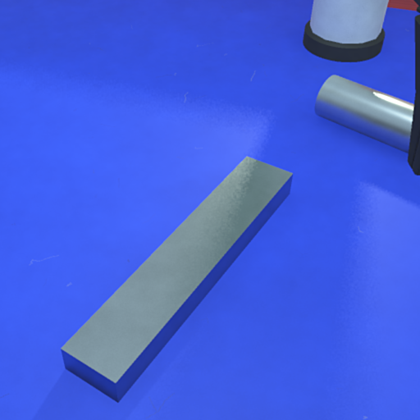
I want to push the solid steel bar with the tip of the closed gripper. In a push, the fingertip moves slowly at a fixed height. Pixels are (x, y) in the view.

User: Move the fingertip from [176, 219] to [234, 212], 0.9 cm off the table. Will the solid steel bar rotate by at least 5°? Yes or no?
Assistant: Yes

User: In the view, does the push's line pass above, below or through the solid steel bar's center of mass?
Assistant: Above it

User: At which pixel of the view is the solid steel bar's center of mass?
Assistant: [193, 259]

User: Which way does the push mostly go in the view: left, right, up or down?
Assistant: right
